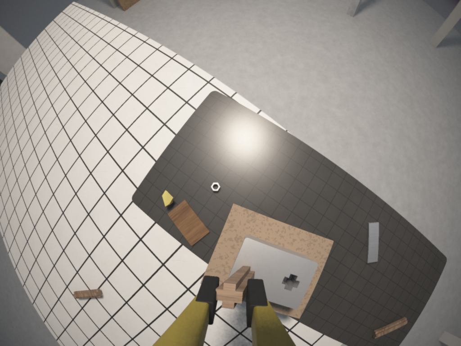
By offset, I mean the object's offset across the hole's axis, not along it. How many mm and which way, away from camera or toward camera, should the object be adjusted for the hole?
23.1 mm away from the camera.
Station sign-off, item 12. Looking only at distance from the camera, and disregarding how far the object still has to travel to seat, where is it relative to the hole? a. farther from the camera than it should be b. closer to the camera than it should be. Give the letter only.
b
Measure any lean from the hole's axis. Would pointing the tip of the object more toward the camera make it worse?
No
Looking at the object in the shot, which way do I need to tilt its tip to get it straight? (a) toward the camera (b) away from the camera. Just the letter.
a
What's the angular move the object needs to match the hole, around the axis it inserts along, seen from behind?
18 degrees clockwise
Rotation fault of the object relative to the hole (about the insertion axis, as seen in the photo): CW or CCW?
CCW
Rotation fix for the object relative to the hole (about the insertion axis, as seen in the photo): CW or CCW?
CW
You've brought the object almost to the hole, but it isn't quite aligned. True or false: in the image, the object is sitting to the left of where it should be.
True
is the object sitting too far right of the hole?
no
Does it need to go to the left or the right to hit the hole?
right
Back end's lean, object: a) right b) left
b
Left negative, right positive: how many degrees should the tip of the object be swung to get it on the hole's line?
-5°
